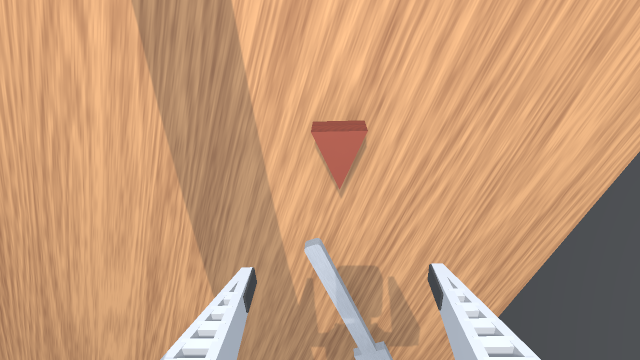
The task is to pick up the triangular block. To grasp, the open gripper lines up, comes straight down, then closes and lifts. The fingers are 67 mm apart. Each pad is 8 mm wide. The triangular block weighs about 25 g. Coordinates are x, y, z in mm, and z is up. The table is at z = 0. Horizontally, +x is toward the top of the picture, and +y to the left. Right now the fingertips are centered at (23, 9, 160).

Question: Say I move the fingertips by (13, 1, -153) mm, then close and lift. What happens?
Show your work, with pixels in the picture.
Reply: Open fingertips: (293, 126) and (377, 122)
Their height above the table: 8 mm
Way in: clear.
The fingers overlap it by 20 mm from their tips.
Width at the pads: 41 mm
Once gripped, the pads press on it head-on.
Weight: about 25 g
Center of mass: (339, 145), 16 mm horizontally from the middle of where it's gripped
The pads can hold that.
Answer: It's held firmly, and lifts cleanly.

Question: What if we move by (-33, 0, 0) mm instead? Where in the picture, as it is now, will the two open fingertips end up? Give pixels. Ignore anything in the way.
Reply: (262, 331) and (416, 330)

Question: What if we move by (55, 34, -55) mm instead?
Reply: (199, 103) and (340, 96)

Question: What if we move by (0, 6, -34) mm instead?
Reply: (258, 225) and (397, 221)

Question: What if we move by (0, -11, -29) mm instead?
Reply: (291, 231) and (434, 228)
